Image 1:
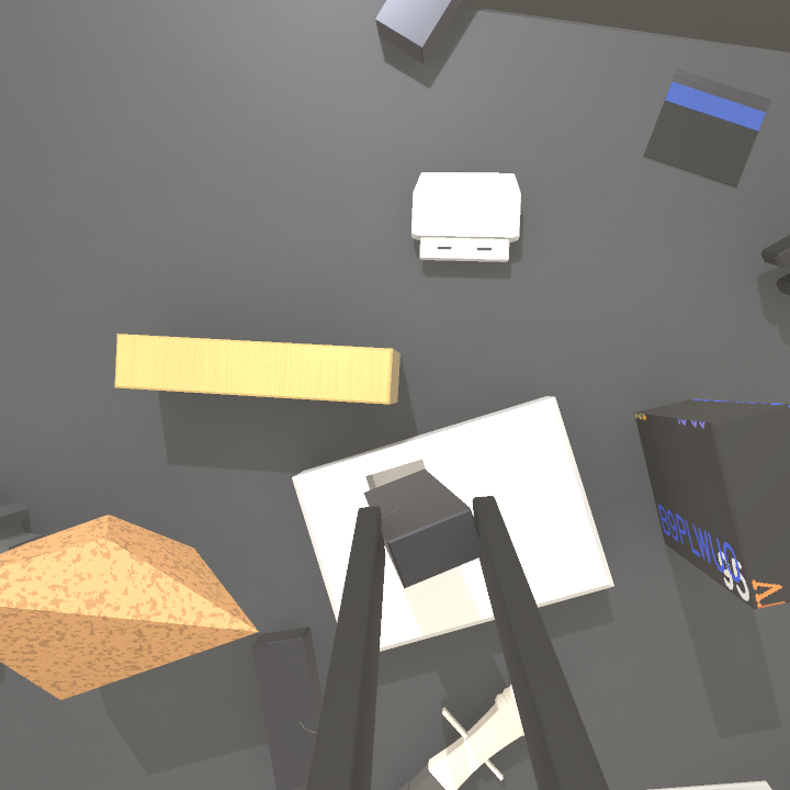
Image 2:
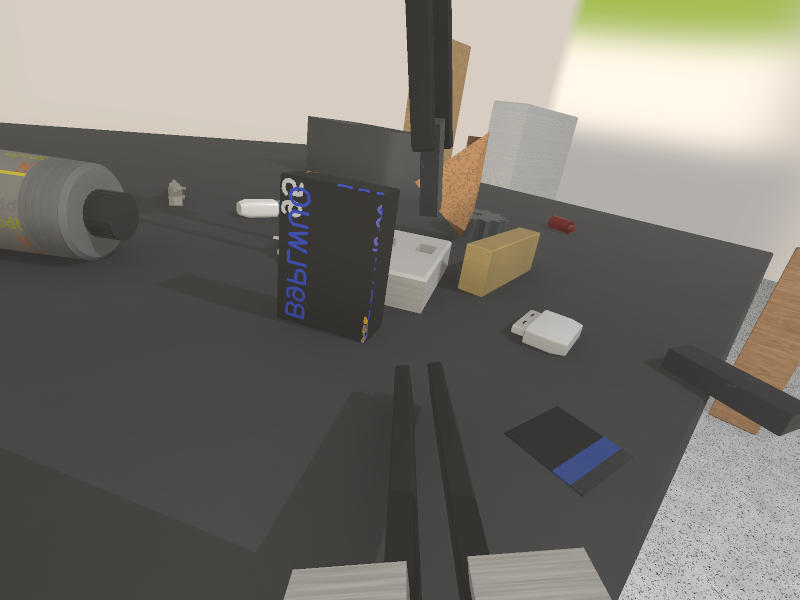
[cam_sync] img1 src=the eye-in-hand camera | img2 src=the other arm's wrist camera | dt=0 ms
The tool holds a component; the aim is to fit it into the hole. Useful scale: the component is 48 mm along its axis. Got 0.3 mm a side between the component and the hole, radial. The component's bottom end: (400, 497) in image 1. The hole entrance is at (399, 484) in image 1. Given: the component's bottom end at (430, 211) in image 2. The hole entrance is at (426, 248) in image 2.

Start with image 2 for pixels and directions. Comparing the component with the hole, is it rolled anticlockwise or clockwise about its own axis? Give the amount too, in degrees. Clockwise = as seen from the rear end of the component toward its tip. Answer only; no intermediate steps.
3 deg anticlockwise

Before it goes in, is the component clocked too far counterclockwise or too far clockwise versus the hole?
counterclockwise

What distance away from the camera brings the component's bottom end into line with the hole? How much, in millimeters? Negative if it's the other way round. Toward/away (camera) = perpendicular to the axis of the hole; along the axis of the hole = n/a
2.0

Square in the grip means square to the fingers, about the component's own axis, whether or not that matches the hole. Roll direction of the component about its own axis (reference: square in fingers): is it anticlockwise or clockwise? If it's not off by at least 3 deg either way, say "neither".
anticlockwise

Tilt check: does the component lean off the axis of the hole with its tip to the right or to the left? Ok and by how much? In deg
8 deg right

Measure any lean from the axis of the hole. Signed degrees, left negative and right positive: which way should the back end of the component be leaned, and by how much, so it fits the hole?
+8°

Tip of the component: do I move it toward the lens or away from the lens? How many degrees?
Toward the lens, 11°

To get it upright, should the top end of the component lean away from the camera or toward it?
away

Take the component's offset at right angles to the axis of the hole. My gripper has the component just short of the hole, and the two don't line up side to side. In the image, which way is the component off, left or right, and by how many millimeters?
Left, 1.0 mm

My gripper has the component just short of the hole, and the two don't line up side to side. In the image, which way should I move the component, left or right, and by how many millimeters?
Right, 1.0 mm
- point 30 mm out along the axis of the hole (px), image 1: (389, 502)
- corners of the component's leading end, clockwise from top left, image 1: (365, 493), (423, 470), (434, 501), (377, 524)
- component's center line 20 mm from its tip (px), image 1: (413, 515)
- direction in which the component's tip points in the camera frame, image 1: [-0.14, -0.06, 0.99]
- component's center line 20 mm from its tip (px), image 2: (431, 176)
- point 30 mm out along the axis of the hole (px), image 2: (434, 198)
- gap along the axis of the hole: 22.8 mm
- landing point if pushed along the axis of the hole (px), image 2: (424, 249)
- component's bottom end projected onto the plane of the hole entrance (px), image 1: (406, 484)

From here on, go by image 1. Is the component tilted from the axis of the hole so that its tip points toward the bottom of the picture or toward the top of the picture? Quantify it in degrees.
2 deg up

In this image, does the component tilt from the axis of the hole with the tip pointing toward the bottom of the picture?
no

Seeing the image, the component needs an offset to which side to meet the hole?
The left

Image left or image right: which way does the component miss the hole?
Image right
